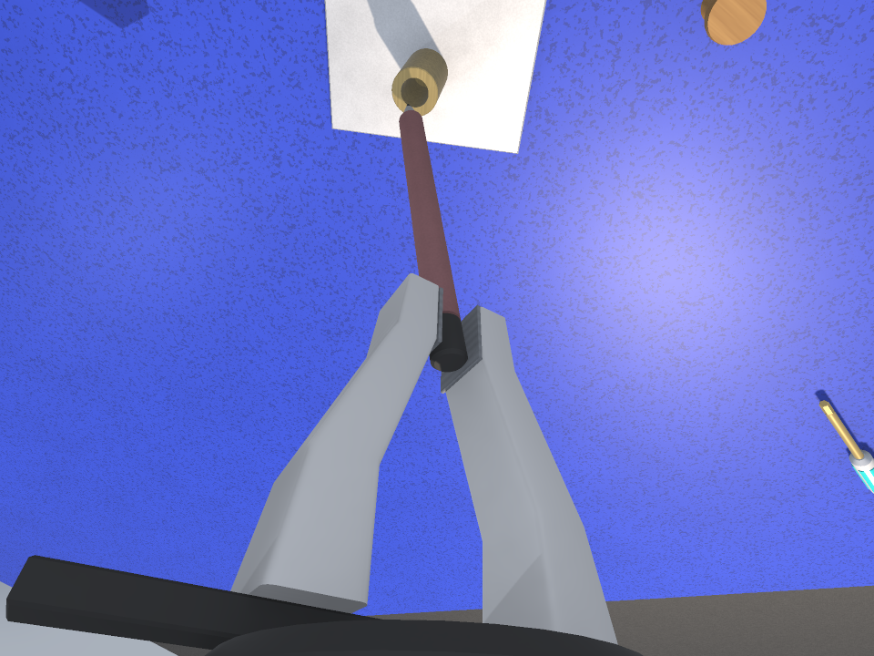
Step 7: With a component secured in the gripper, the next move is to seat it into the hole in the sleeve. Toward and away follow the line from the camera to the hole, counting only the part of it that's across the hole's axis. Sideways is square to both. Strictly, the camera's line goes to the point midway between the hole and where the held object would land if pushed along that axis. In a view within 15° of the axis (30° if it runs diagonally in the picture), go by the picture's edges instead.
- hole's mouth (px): (414, 92)
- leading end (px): (408, 104)
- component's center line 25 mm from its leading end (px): (412, 133)
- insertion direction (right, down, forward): [0.15, -0.65, 0.75]
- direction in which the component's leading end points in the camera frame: [-0.11, -0.76, 0.65]
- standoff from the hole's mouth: 0.3 mm
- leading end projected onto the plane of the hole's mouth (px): (408, 104)

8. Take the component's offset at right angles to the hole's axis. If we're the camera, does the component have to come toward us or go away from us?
toward us

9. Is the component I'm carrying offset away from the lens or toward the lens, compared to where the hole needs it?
It's offset away from the lens.

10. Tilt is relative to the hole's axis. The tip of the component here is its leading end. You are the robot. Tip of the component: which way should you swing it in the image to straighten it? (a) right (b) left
a
